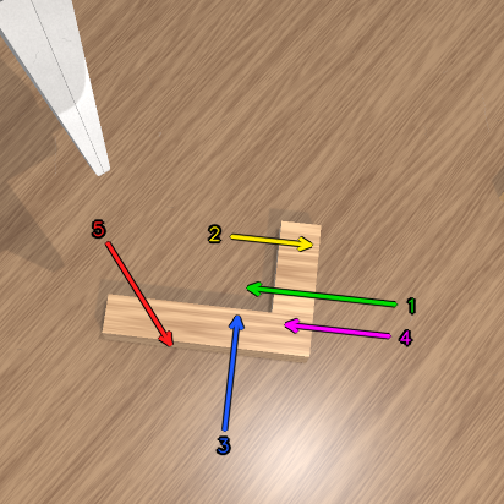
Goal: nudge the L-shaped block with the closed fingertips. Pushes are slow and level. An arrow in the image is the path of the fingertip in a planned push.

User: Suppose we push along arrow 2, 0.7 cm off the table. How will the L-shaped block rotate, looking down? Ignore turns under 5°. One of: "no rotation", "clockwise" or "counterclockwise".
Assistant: clockwise
